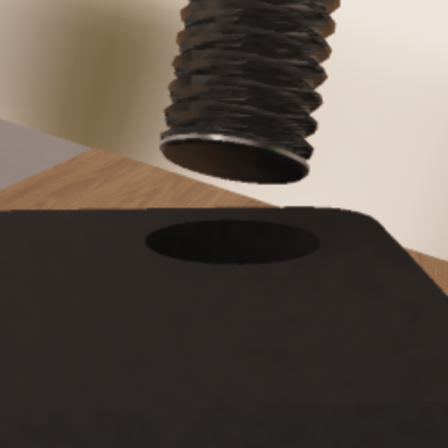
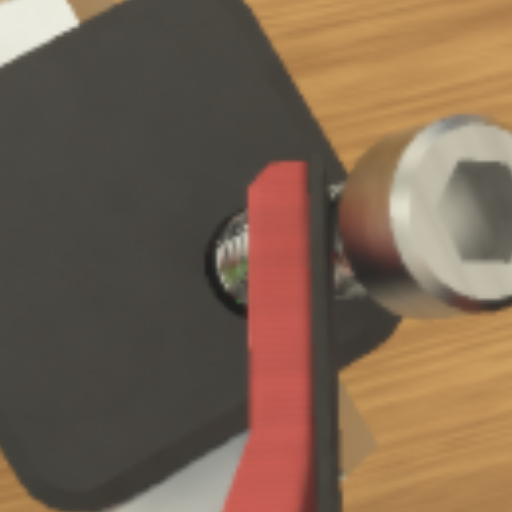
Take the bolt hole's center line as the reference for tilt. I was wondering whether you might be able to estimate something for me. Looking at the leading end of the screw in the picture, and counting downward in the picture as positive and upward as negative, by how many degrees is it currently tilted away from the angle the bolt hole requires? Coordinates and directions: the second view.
+1.9°

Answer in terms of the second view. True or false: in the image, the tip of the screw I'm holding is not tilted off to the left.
False

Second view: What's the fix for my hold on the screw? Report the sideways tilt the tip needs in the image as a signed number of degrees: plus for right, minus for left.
25.7°
